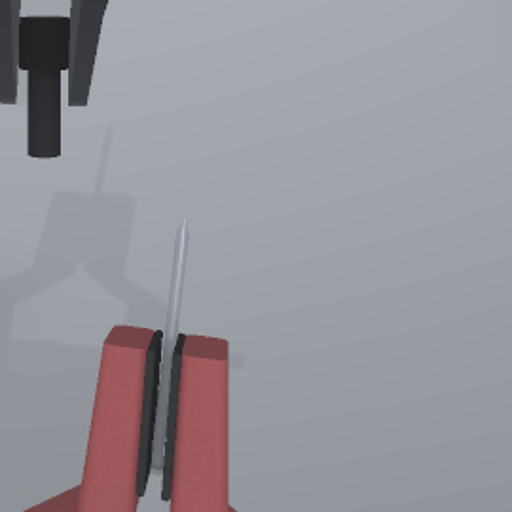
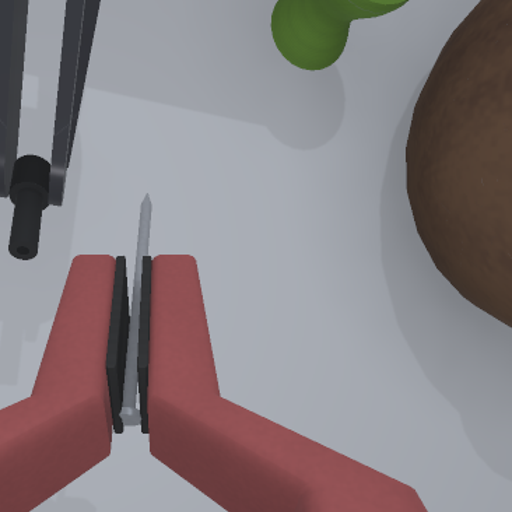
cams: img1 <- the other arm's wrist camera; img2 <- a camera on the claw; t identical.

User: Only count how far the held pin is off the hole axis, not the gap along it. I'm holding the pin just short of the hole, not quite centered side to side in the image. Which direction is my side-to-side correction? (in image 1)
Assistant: Leftward.
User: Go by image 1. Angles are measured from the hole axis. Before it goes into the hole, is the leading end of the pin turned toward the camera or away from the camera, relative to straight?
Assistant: toward
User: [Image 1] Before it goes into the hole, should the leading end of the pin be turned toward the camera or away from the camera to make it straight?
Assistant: away
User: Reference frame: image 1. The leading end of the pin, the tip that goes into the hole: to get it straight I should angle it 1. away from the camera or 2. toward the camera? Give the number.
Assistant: 1
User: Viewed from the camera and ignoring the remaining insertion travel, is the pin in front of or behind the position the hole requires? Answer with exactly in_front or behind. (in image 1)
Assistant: in_front
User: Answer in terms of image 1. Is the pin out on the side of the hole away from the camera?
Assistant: No
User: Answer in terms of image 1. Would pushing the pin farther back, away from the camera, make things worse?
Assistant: No
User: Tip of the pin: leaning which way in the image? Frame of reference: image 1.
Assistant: Right
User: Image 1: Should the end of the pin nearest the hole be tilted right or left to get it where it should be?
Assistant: left
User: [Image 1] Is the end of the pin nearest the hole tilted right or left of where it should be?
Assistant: right
